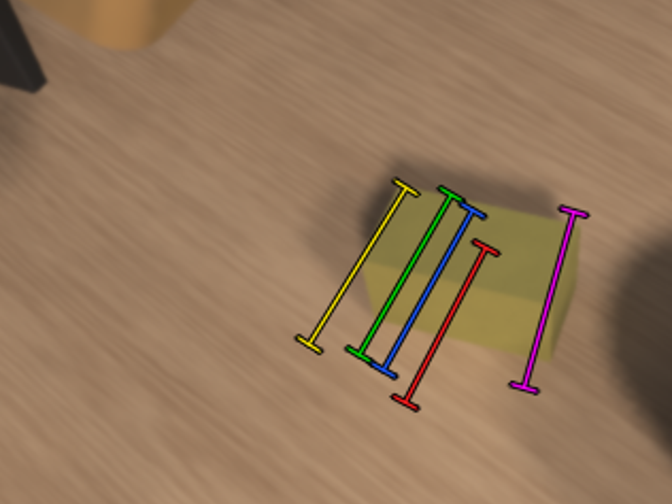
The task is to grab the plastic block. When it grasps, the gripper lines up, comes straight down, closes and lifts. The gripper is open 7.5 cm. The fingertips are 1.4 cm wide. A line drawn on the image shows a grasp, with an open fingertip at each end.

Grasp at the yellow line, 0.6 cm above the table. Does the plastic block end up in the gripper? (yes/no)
no
